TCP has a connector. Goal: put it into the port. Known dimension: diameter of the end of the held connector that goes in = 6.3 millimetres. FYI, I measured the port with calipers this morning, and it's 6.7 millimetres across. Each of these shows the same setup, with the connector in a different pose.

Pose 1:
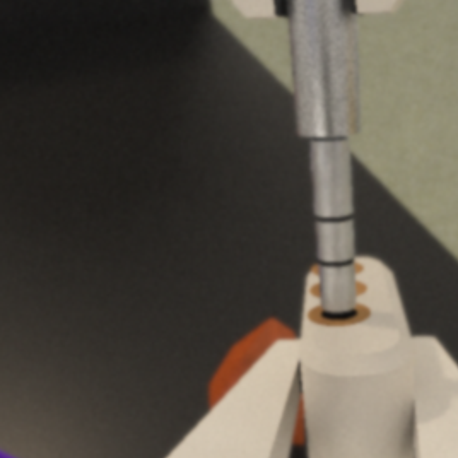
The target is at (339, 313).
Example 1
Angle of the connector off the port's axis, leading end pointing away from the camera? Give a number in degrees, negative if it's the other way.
0

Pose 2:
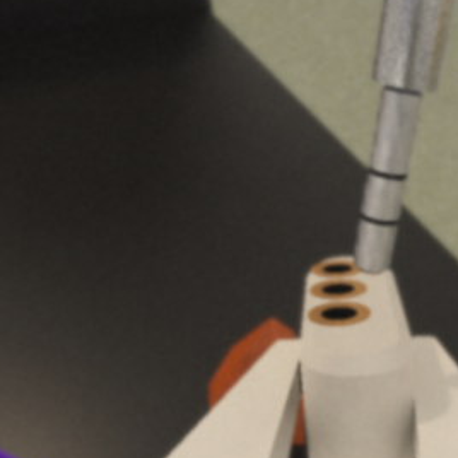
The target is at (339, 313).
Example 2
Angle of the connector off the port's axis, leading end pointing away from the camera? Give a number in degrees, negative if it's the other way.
+3

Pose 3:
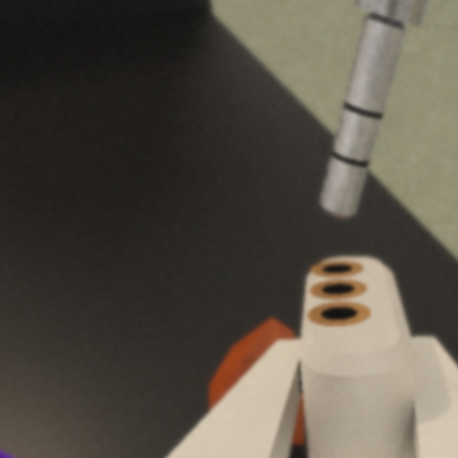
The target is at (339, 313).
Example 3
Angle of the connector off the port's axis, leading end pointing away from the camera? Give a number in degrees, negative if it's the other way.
+5

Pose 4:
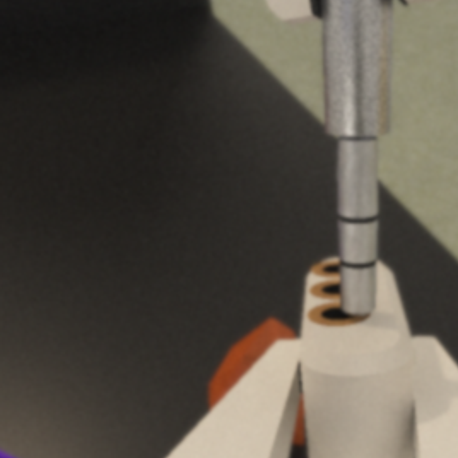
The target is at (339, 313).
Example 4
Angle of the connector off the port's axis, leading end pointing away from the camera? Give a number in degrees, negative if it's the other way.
+1

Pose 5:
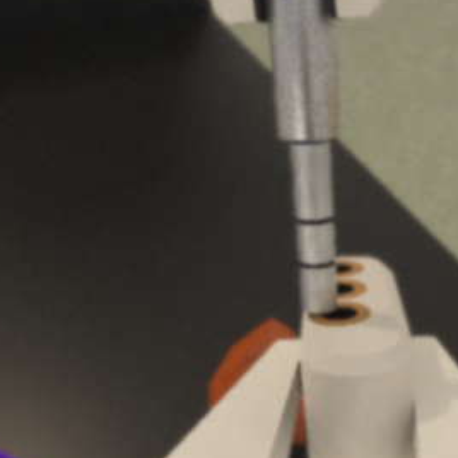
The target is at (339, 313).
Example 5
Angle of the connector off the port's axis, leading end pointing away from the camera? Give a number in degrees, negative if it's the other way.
0

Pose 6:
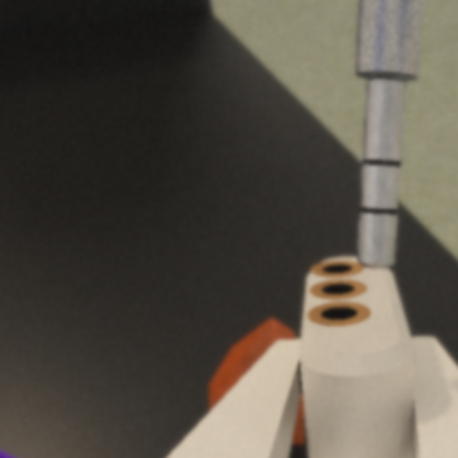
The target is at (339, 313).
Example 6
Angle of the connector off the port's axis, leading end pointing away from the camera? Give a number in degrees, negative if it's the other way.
-10

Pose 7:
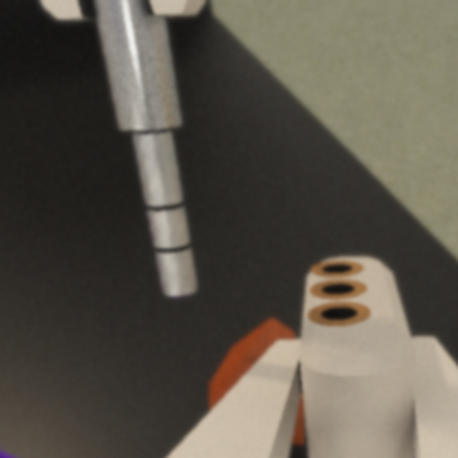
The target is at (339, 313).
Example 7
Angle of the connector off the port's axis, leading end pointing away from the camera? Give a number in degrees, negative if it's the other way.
0
